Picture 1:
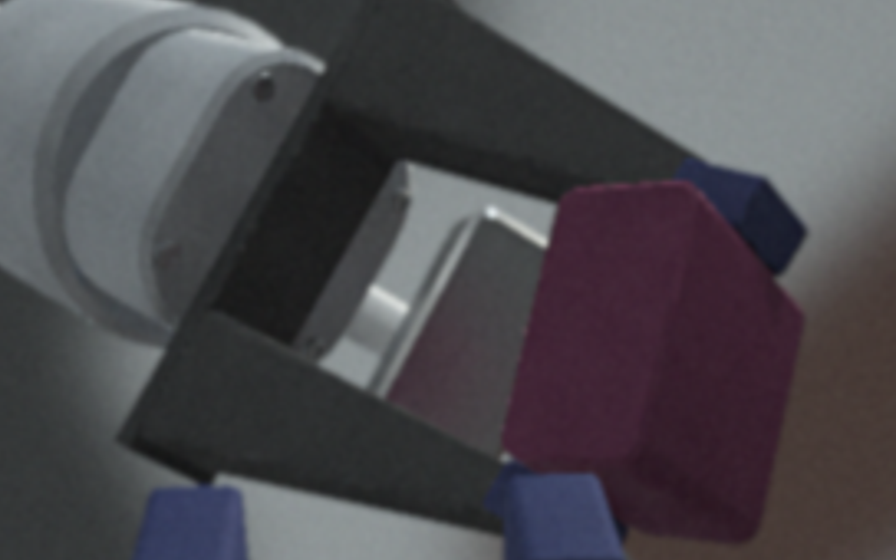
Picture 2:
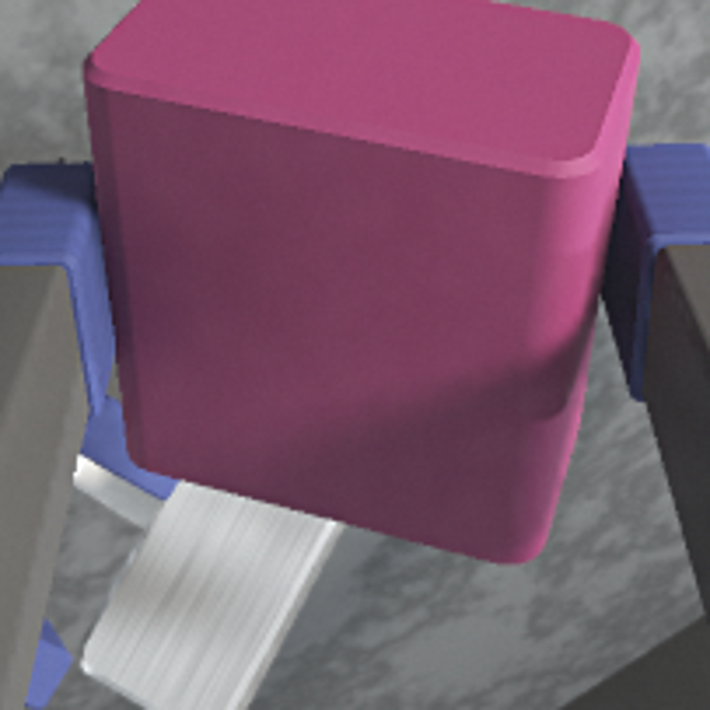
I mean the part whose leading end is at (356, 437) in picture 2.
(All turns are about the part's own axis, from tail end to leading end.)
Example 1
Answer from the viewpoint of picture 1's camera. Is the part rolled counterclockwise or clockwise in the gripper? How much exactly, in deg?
Counterclockwise, 19°

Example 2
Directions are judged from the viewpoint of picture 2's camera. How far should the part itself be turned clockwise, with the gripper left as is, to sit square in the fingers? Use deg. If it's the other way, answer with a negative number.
-19

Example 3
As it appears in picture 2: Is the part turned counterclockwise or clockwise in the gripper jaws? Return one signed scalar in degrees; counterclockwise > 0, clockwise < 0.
-19
